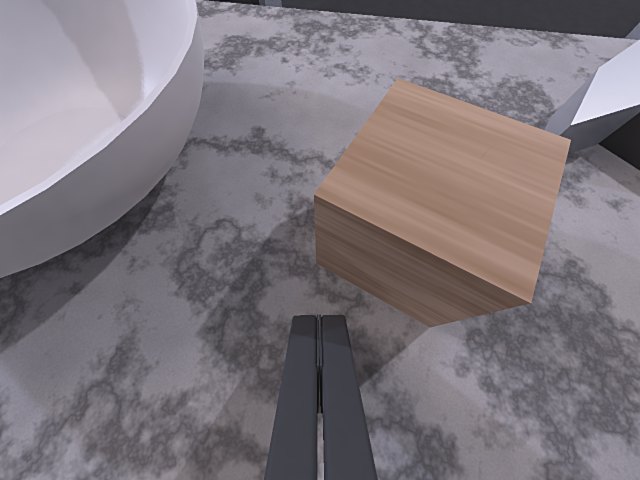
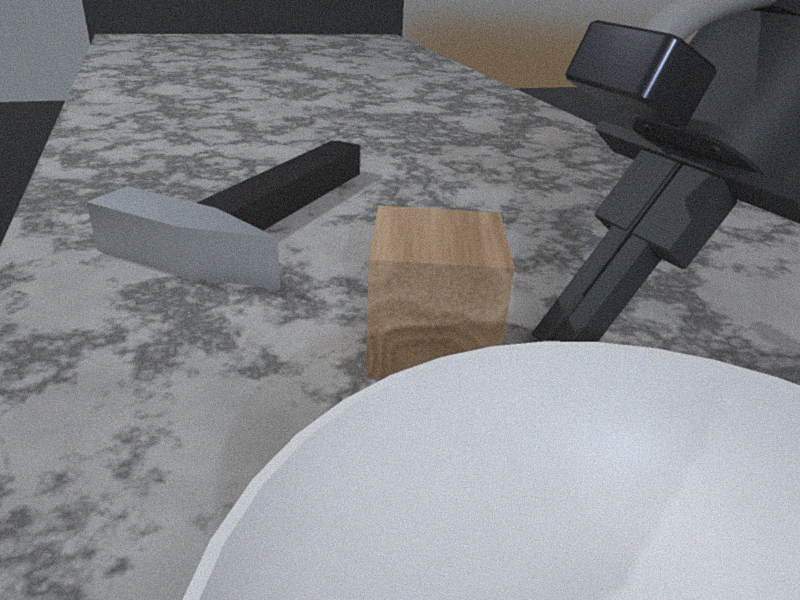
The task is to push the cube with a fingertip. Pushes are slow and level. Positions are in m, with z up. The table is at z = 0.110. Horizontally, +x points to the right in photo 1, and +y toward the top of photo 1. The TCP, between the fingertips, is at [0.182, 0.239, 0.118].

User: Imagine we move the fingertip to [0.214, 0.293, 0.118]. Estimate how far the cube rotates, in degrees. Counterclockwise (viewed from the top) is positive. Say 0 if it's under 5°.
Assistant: -24

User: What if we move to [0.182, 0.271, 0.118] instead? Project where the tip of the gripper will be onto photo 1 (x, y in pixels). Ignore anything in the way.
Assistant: [319, 259]
